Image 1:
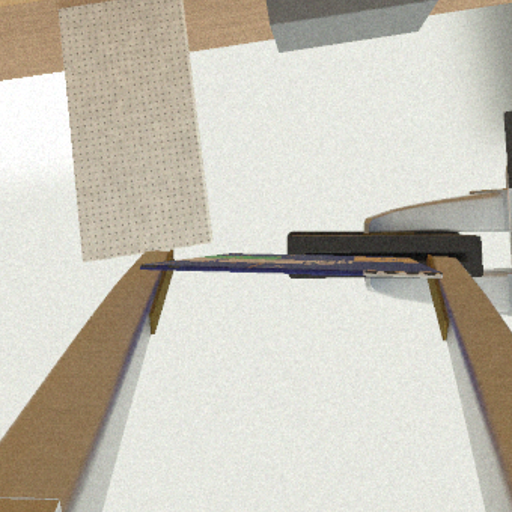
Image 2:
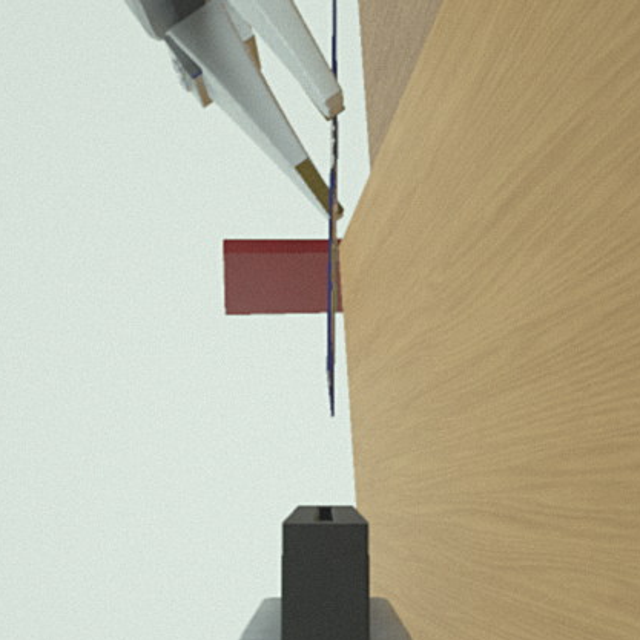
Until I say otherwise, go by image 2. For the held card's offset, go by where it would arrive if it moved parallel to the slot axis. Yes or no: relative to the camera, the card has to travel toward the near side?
Yes
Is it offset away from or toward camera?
Away
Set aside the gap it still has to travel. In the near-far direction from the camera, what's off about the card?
It's too far from the camera.
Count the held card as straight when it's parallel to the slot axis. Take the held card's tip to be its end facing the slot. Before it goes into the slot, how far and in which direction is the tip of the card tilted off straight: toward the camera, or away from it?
4.9° toward the camera
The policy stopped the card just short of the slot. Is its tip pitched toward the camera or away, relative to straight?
Its tip is pitched toward the camera.
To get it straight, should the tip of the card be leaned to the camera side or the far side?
Lean it 4.9° to the far side.
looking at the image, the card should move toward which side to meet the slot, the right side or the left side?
the left side
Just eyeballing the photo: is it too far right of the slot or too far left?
It's too far right.
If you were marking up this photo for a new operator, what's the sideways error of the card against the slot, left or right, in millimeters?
Right, 1.2 mm
